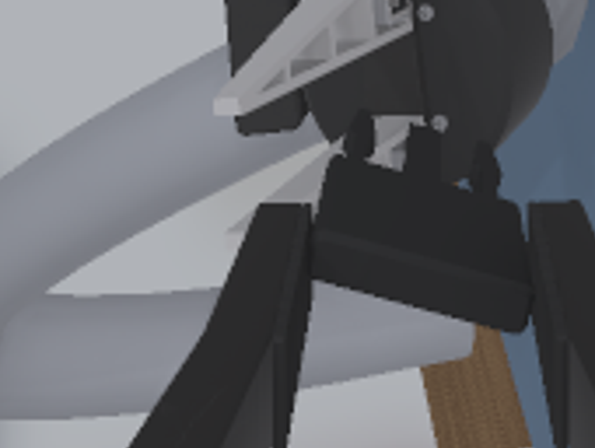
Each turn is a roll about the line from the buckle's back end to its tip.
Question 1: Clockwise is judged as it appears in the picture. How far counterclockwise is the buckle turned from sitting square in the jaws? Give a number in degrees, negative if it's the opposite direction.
-15
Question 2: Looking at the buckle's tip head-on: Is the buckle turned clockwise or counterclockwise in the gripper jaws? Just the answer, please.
counterclockwise
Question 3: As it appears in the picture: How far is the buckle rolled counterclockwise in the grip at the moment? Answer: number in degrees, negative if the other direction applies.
-15
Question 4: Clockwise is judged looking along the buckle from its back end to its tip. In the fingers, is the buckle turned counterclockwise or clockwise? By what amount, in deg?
15° clockwise
